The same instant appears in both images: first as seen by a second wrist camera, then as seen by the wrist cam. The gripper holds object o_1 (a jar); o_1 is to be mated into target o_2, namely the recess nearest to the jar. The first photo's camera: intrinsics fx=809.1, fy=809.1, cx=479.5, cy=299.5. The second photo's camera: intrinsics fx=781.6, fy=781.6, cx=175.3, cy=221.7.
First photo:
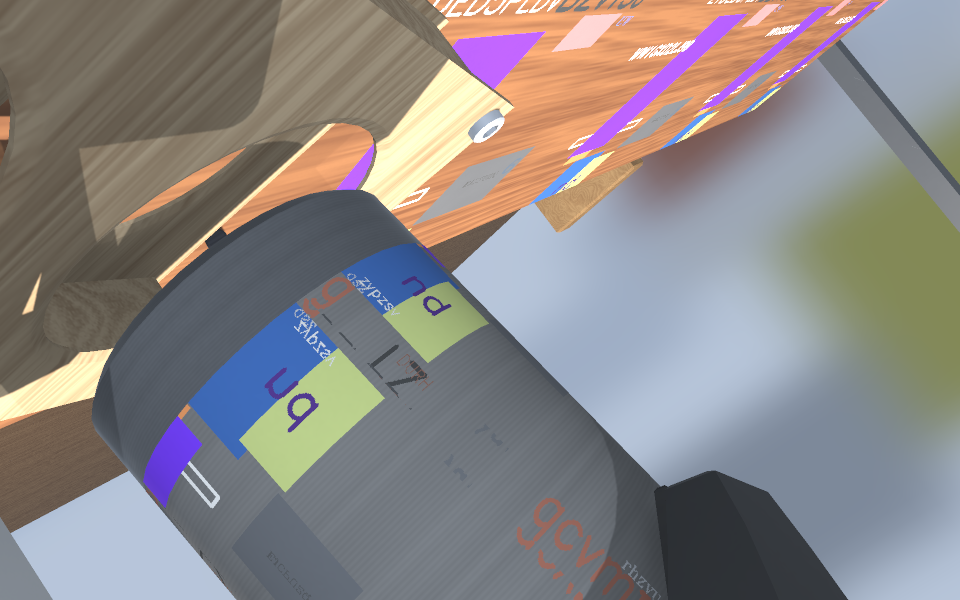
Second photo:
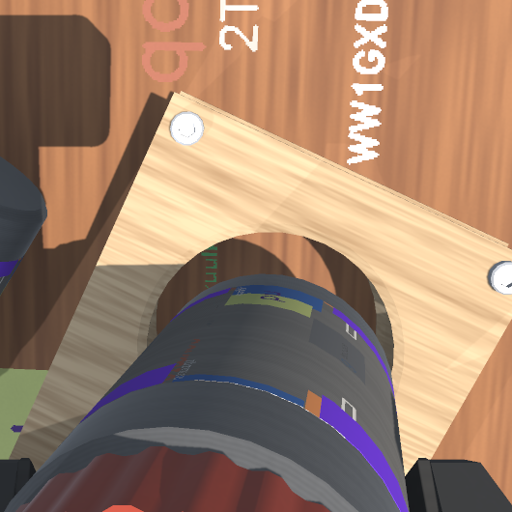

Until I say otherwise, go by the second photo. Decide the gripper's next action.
Swing the jar's back end 8 deg right and 3 deg to the far side, pivoting on its leading end. Move the jar 4.0 mm to the near side. Then guide it straight in.
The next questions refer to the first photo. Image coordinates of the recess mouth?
[228, 248]
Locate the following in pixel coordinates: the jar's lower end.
[243, 308]
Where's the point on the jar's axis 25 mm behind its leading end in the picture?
[362, 440]
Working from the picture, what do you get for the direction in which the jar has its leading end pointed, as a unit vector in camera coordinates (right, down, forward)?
[-0.69, -0.70, 0.17]
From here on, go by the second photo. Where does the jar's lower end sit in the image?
[270, 388]
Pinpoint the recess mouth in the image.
[269, 353]
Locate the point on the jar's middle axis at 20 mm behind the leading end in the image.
[257, 427]
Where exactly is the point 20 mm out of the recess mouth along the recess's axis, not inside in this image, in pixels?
[273, 389]
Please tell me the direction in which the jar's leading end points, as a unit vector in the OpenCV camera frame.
[0.23, -0.14, 0.96]
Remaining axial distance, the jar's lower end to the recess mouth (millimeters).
9.3 mm
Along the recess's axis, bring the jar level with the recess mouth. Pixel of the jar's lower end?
[268, 372]
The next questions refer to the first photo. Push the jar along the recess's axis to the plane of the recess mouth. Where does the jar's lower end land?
[206, 255]
